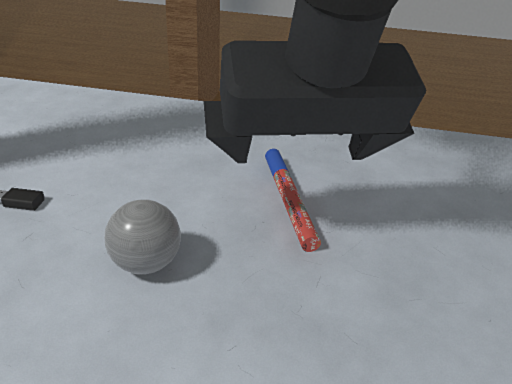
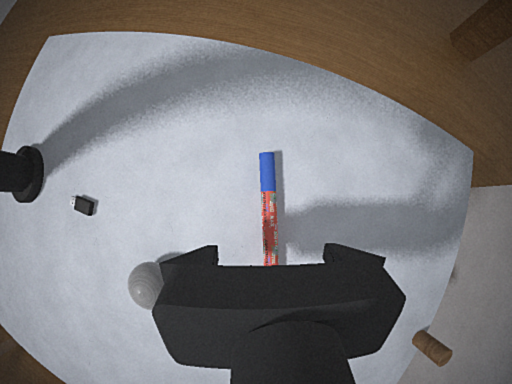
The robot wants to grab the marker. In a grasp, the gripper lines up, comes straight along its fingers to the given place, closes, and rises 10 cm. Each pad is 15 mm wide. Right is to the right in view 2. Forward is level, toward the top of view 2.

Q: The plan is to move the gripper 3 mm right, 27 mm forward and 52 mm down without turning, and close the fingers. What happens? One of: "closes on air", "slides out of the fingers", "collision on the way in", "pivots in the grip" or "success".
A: success

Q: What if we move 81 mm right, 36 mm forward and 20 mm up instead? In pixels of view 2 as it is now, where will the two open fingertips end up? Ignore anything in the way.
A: (324, 208) and (414, 206)
